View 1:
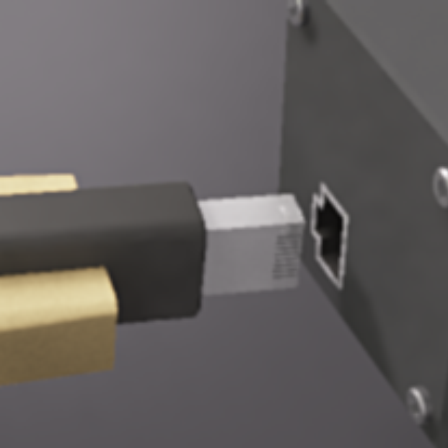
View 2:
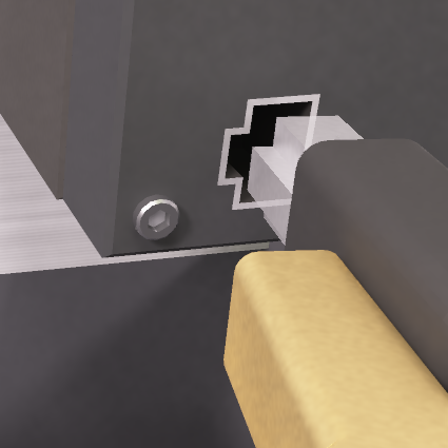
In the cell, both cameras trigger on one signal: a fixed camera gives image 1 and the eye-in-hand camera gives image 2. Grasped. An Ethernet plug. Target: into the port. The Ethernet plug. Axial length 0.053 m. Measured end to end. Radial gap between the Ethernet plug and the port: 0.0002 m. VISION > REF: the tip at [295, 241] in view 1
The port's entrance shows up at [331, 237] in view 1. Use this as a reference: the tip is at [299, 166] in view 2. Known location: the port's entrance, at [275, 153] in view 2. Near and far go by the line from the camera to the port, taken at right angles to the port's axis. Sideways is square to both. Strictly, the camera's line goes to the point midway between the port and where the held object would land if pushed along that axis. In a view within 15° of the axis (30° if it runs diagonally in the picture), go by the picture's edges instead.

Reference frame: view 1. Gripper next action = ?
Swing the Ethernet plug's rear end 8 degrees down in the image and 4 degrees closer to the camera, pivoting on its tip. Move the Ethernet plug 0.8 mm down in the image and 0.6 mm farther from the camera. Then push it straight in.
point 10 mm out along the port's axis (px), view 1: [268, 252]
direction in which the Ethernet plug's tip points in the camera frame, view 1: [0.94, -0.12, 0.31]
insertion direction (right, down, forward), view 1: [0.89, -0.27, 0.36]
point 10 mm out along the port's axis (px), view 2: [316, 190]
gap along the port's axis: 5.9 mm
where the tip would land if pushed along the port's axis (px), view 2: [275, 145]
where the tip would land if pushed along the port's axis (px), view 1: [332, 232]
